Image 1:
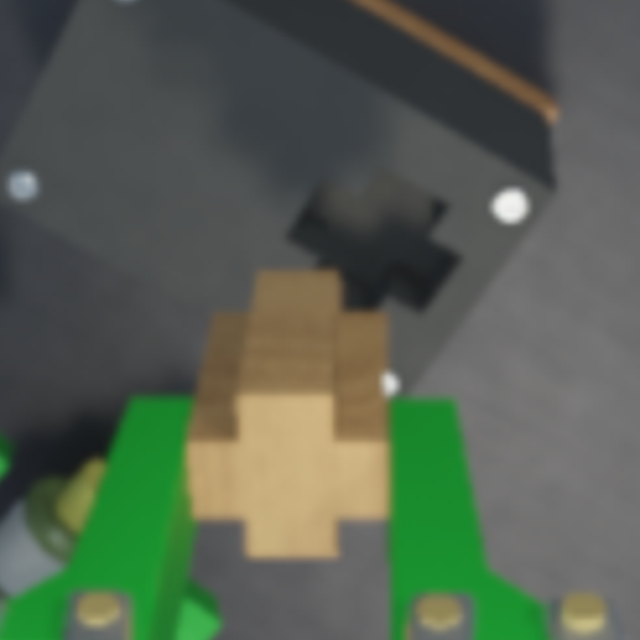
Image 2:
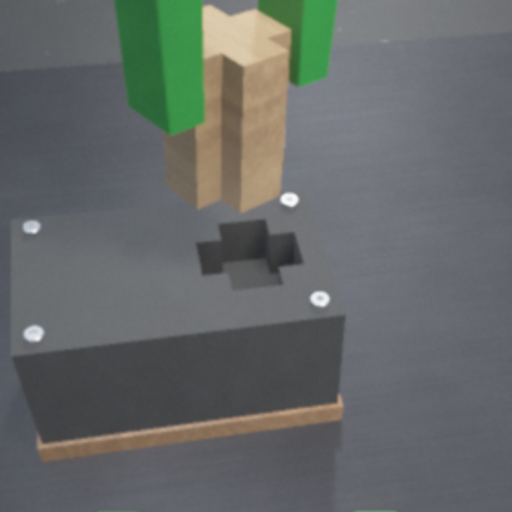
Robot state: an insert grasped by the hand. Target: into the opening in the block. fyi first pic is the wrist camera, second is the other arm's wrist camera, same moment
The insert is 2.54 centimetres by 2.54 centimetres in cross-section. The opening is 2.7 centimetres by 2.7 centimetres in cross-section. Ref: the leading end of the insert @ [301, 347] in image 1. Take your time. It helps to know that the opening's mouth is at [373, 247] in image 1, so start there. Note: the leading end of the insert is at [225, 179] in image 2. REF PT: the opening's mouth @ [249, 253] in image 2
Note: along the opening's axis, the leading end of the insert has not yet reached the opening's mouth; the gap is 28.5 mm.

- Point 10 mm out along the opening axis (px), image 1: [368, 276]
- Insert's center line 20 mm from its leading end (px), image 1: [294, 421]
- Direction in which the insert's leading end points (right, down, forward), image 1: [0.00, -0.47, 0.88]
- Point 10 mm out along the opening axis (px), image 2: [248, 222]
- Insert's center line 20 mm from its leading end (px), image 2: [225, 97]
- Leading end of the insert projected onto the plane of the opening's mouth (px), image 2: [230, 271]
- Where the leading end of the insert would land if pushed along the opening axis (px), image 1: [322, 258]
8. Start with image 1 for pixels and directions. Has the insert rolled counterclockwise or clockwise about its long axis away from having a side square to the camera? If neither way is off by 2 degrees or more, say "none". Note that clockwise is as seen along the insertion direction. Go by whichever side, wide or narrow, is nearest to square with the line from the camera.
Counterclockwise
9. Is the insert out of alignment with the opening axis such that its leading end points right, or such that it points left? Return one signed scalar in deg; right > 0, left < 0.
-4
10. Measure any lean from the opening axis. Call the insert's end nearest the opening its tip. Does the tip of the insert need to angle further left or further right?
Further right
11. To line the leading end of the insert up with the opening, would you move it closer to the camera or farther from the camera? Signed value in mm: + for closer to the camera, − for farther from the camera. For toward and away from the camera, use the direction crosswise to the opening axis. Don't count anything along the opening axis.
3.9
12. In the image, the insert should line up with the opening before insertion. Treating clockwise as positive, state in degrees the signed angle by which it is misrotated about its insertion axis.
-31°
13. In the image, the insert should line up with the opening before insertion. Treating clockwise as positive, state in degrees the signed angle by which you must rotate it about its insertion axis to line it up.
+31°
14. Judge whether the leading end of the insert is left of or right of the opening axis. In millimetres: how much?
7.9 mm left
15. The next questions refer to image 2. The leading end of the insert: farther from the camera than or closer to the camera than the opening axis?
Closer
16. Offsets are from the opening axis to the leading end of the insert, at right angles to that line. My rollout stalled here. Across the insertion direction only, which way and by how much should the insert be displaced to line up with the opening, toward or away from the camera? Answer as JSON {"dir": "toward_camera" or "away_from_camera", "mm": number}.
{"dir": "away_from_camera", "mm": 7.1}
